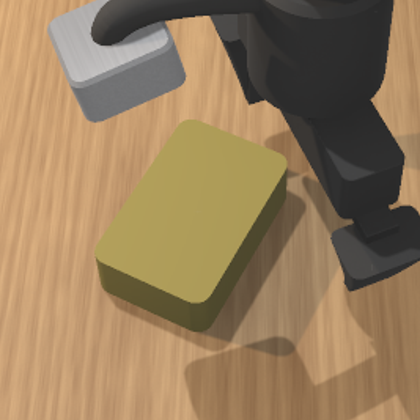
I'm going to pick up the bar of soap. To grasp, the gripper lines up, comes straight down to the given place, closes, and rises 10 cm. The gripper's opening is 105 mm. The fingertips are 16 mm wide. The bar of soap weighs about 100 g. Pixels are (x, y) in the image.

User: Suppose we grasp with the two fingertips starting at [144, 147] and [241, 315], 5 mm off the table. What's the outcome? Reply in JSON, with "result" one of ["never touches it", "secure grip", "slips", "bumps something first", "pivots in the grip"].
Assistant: {"result": "secure grip"}
